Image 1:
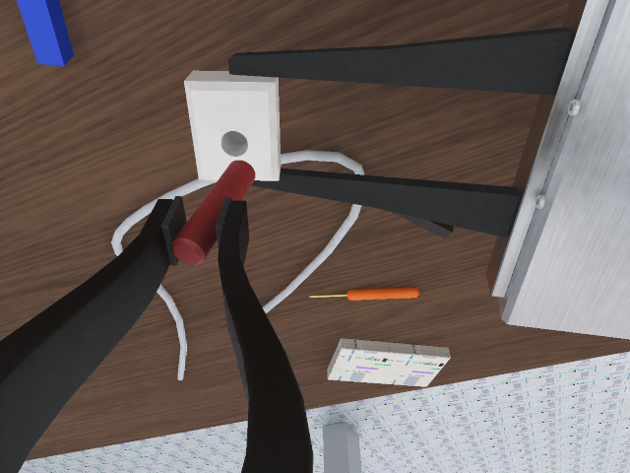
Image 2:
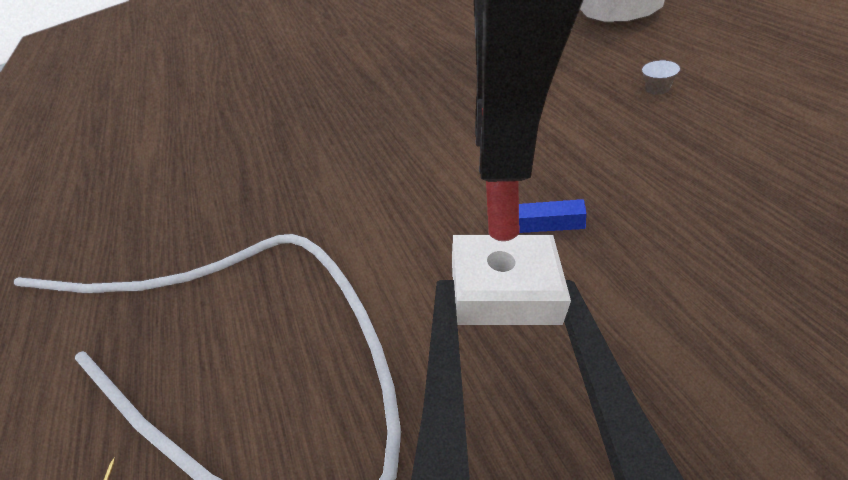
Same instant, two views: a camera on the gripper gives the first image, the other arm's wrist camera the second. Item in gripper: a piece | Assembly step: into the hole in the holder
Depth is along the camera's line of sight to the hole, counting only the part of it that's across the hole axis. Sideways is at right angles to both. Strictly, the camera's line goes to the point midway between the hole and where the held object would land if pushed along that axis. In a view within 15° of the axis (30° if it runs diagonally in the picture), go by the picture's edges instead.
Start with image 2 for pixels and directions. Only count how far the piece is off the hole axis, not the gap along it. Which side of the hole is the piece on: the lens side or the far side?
the lens side
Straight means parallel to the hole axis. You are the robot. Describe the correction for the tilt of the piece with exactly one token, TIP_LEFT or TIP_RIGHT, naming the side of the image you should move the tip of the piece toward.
TIP_LEFT
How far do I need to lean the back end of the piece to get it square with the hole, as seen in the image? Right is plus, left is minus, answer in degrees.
10°
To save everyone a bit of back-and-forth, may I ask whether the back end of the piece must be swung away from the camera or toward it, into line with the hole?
Toward
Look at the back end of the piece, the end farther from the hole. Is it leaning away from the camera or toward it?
Away
